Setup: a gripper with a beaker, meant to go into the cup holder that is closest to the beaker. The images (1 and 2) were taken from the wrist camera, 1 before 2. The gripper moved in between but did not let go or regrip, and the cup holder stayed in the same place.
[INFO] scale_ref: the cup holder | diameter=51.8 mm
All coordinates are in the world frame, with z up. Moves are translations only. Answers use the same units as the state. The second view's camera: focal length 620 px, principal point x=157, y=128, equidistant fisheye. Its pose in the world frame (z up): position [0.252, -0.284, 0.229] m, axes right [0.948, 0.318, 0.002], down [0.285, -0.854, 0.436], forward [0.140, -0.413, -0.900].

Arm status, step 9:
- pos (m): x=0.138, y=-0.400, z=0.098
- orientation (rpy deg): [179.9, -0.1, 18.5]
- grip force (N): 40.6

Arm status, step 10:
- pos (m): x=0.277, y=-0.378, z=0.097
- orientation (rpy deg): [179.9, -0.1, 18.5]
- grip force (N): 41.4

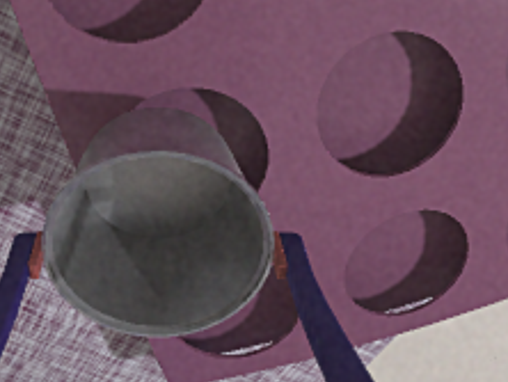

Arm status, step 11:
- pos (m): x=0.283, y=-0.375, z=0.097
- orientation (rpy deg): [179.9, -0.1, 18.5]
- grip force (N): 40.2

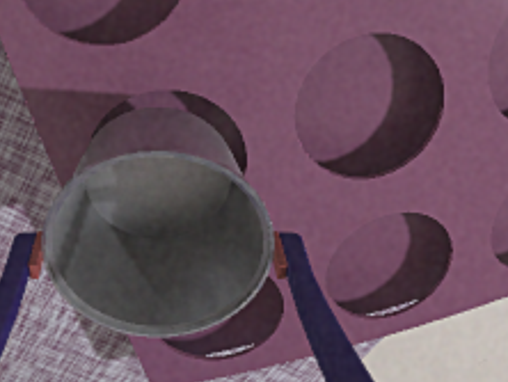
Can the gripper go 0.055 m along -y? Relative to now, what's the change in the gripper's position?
x=0.000, y=-0.055, z=0.000

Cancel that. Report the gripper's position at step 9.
x=0.138, y=-0.400, z=0.098
